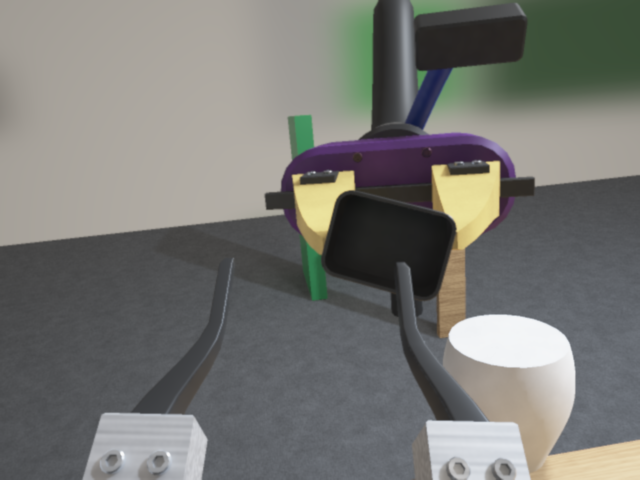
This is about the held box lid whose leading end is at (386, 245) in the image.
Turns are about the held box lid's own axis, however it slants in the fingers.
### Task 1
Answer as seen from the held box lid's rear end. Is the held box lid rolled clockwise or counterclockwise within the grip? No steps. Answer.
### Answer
Counterclockwise
